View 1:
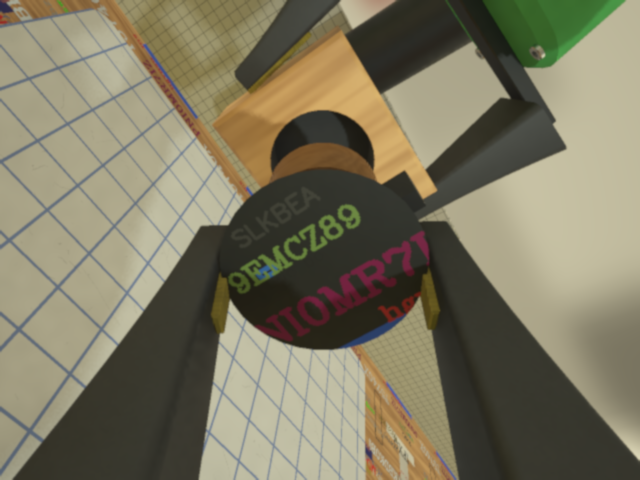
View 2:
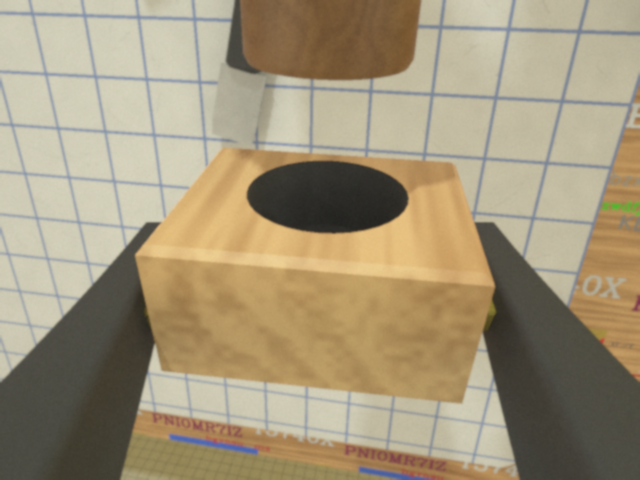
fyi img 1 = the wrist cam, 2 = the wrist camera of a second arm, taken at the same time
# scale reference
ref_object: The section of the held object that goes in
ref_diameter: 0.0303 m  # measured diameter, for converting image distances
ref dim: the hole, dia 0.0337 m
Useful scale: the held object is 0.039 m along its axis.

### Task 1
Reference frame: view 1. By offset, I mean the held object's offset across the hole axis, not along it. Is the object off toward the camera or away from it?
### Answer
away
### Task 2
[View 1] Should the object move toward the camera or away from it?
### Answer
toward
